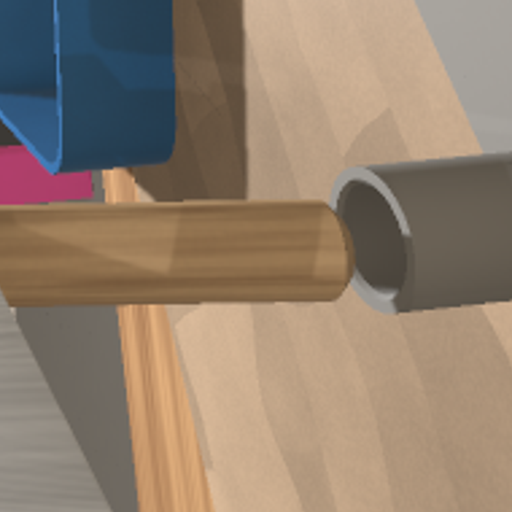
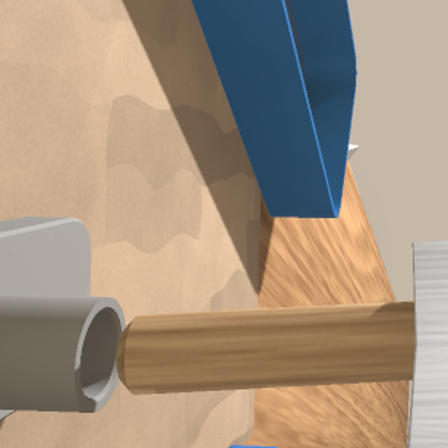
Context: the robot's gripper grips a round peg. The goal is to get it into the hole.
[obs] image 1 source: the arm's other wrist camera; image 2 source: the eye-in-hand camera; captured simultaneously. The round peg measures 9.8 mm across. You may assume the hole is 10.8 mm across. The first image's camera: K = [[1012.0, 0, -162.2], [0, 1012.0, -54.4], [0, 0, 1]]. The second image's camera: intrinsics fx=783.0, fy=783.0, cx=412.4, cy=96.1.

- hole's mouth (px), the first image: (369, 238)
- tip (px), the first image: (338, 249)
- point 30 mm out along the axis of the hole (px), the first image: (77, 268)
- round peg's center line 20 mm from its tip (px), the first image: (137, 252)
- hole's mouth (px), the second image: (102, 353)
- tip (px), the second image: (125, 355)
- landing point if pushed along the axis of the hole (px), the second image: (99, 354)
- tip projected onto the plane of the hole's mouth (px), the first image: (371, 245)

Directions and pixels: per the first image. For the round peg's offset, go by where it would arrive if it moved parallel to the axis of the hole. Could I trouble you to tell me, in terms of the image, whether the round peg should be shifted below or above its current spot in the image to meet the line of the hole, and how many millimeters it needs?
Above, 0.7 mm

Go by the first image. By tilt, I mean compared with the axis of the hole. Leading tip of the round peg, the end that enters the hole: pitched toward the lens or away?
Toward the lens

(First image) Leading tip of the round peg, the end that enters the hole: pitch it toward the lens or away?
Away

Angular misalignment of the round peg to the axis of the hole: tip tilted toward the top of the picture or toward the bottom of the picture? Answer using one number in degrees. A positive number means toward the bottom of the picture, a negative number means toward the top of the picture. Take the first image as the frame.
5

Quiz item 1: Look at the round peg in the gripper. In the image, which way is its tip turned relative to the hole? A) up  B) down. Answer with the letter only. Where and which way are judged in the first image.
B
